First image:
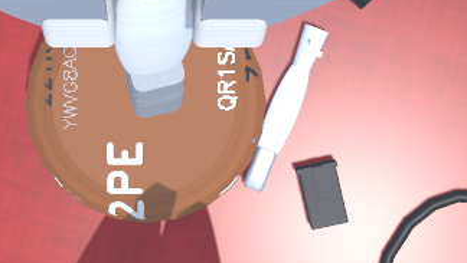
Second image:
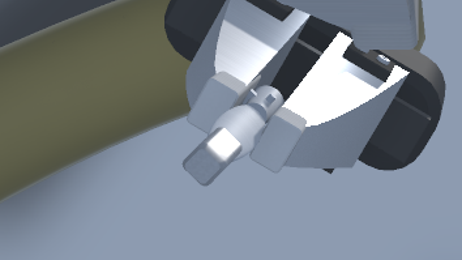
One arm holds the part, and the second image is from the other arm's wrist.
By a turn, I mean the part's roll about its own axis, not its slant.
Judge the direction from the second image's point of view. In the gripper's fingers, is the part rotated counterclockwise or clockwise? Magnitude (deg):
Clockwise, 14 deg
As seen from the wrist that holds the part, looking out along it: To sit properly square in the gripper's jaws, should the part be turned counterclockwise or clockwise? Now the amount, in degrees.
Clockwise, 14 deg
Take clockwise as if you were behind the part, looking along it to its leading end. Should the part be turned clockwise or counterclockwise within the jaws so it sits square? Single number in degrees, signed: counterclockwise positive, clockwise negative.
-14
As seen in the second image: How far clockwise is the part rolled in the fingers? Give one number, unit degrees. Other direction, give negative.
14
